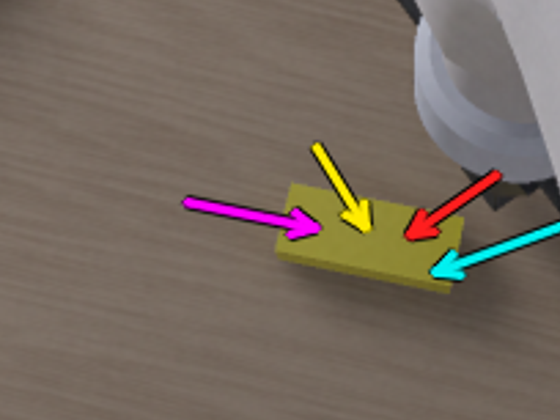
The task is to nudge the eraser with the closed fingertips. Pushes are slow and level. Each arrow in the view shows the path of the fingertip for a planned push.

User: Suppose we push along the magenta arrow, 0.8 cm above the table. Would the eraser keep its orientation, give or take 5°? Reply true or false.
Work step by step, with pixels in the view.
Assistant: The push goes from (187, 202) to (314, 227).
In the view, it goes mostly right.
The center of mass is at (370, 238).
The push's line passes through the center of mass.
Pushing right, through the center of mass, slides it with almost no turn.
Answer: true
